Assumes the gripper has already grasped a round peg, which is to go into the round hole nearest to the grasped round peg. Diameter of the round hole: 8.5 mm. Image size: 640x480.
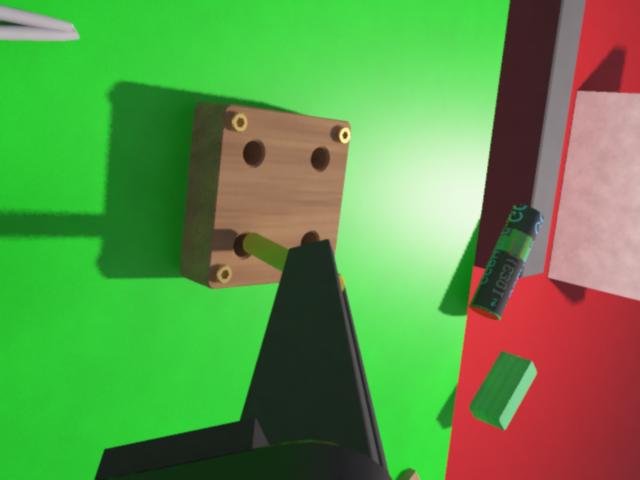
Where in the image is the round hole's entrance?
[244, 245]

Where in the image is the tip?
[251, 242]

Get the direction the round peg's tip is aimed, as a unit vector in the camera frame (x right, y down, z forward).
[-0.60, -0.27, 0.75]

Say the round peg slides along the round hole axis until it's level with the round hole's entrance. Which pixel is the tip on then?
[246, 240]

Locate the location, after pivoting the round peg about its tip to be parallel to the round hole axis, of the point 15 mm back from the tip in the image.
[279, 251]

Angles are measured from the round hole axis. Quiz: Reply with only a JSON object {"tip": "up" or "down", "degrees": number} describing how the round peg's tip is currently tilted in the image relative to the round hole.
{"tip": "up", "degrees": 6}

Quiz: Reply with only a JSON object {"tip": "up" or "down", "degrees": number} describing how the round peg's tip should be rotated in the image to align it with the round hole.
{"tip": "down", "degrees": 6}

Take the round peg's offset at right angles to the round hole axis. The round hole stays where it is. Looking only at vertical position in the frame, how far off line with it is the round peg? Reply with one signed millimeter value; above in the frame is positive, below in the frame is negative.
+1.9 mm

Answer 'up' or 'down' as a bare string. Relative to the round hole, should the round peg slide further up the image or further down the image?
down

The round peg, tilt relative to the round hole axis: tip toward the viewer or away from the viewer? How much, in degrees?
Away, 6 degrees

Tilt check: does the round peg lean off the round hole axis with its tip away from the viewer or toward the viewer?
Away
